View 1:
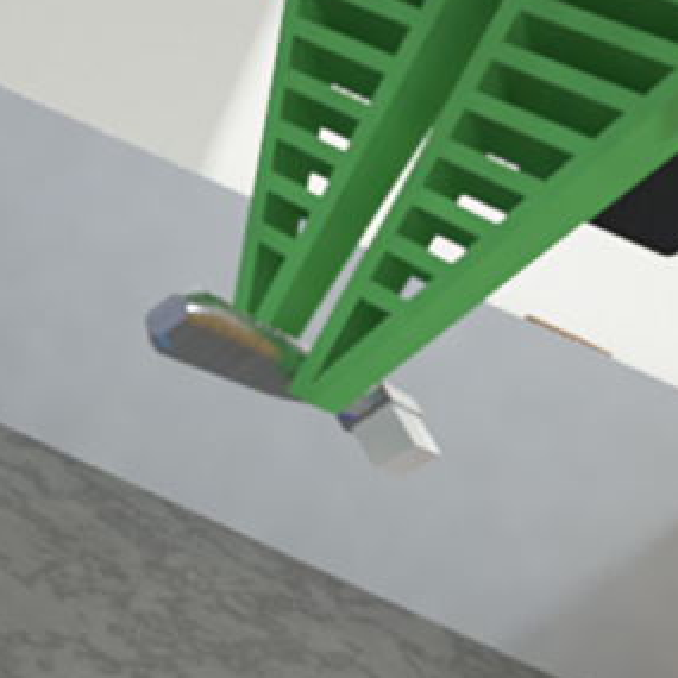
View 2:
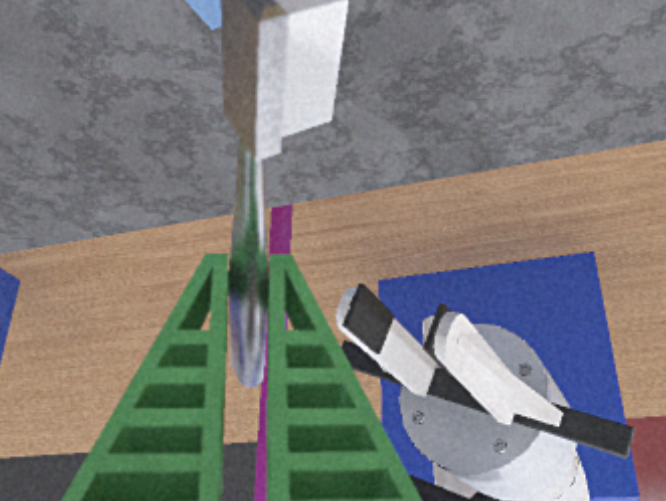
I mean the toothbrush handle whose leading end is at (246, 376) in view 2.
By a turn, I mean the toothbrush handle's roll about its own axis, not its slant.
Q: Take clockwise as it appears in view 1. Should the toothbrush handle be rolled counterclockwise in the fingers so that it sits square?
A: yes

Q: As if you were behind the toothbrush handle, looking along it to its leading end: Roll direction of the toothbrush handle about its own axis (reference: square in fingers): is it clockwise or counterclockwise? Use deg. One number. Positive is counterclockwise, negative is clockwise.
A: 27

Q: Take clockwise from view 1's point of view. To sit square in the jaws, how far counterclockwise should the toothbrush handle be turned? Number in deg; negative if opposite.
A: 27

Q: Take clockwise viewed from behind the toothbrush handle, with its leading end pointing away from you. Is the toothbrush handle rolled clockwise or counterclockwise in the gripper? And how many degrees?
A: 27° counterclockwise
